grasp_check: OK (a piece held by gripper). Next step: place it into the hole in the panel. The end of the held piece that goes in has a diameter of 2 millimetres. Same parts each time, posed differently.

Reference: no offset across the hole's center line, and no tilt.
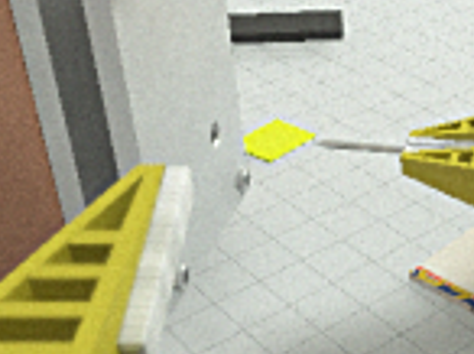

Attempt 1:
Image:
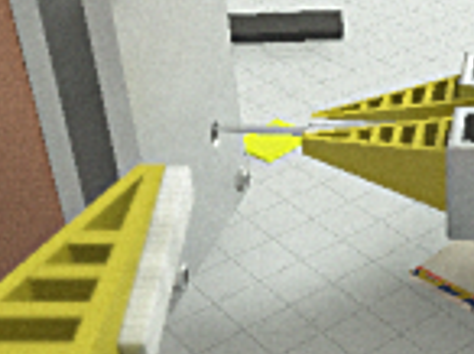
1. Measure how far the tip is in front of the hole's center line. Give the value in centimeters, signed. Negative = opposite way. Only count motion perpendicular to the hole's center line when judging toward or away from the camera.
0.2
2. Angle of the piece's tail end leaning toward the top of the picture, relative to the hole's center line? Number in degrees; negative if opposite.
2.0
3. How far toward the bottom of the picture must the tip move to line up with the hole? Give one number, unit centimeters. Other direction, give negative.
0.2
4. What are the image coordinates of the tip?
x=215, y=127
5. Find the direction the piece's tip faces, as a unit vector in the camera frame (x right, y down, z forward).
[-0.99, -0.05, 0.13]
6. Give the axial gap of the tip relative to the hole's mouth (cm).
0.0 cm

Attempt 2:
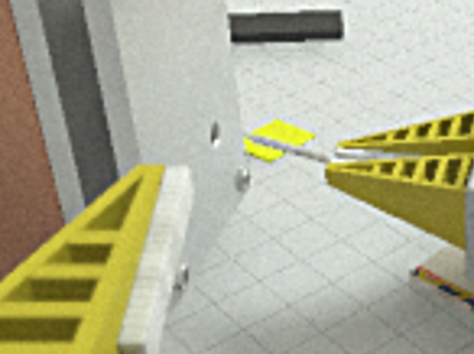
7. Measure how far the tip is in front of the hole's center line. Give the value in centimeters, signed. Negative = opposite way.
0.1
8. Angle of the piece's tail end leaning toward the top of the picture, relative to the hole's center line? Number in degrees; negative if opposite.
-11.2
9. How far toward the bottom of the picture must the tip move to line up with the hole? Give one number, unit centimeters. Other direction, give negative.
0.0
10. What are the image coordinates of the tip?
x=243, y=135
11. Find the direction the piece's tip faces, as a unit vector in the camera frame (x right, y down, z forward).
[-0.96, -0.27, 0.08]
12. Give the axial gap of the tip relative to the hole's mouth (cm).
0.7 cm

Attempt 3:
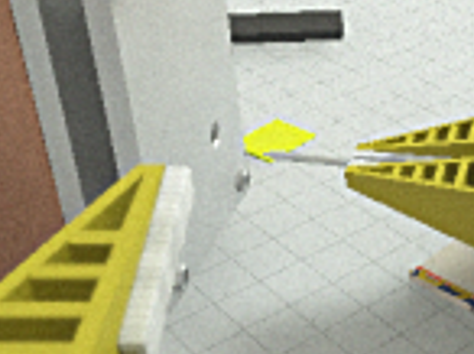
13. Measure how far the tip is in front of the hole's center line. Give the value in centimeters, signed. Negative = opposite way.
-0.3
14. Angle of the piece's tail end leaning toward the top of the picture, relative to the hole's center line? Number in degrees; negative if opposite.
-1.1
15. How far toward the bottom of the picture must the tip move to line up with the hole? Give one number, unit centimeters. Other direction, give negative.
-0.3
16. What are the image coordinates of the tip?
x=262, y=153
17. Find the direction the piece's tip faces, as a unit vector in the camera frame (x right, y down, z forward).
[-0.97, -0.10, 0.20]
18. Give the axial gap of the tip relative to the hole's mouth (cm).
1.0 cm

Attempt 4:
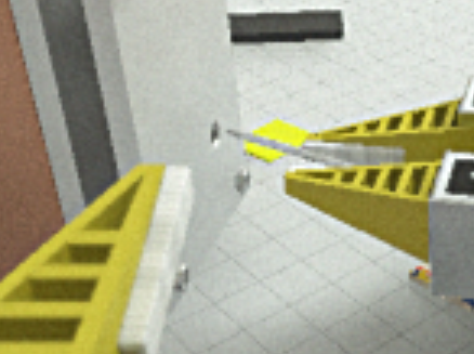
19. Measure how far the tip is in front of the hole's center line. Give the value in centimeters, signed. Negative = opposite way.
0.1
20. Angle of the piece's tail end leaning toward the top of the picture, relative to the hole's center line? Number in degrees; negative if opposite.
-9.8
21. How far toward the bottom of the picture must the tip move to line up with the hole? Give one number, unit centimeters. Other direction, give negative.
0.1
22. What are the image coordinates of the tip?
x=225, y=130
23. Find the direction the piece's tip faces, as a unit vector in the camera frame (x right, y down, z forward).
[-0.85, -0.25, 0.46]
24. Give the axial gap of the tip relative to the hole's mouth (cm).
0.3 cm

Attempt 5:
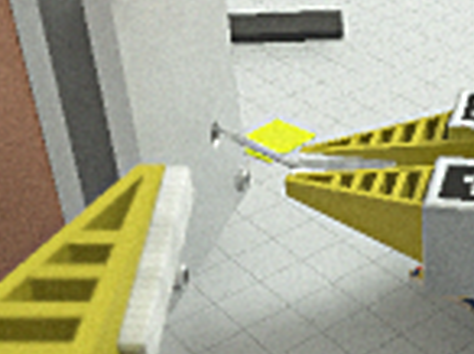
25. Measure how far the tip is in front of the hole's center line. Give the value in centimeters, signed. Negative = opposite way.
0.0
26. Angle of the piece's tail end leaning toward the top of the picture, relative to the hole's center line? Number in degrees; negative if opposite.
-19.7
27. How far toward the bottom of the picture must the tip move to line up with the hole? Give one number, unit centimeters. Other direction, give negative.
0.2
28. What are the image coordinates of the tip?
x=216, y=127
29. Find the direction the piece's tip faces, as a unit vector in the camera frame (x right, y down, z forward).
[-0.88, -0.42, 0.22]
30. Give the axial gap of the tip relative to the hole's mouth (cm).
0.0 cm

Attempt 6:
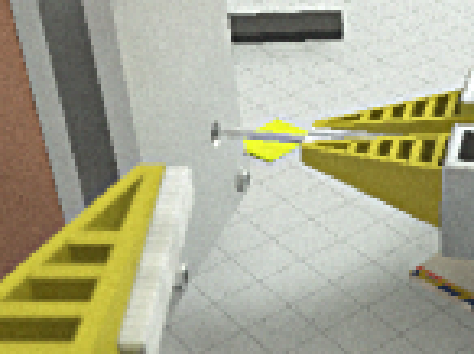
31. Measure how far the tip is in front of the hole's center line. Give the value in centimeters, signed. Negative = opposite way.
-0.1
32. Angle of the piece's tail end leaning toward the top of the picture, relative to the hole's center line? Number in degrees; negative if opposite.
-0.7
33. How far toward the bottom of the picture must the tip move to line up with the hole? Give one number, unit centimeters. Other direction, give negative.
0.1
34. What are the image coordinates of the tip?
x=217, y=131
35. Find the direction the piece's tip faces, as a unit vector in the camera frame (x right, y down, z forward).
[-0.98, -0.10, 0.15]
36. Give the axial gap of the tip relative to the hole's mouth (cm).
0.0 cm

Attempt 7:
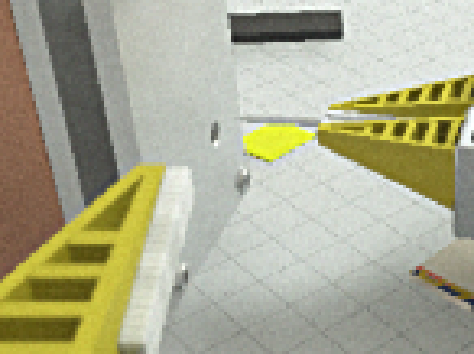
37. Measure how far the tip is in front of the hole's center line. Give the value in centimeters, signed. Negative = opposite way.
-0.4
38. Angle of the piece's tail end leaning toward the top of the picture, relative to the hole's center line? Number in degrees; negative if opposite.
1.4
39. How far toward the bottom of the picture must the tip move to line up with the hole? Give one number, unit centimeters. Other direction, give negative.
0.4
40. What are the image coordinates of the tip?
x=236, y=118
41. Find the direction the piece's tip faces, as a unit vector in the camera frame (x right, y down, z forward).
[-0.98, -0.06, 0.20]
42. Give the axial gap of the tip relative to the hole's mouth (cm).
0.3 cm
